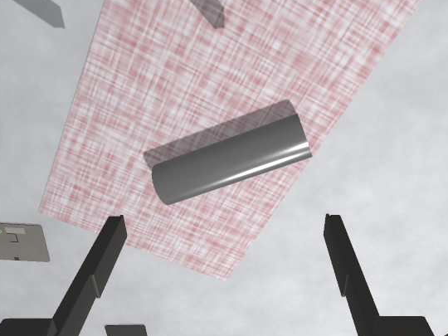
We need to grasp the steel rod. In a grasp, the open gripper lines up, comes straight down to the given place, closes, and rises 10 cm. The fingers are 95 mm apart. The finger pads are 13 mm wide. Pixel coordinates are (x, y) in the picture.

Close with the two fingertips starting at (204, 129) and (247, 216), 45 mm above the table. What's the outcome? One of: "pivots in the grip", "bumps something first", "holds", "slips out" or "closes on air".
closes on air
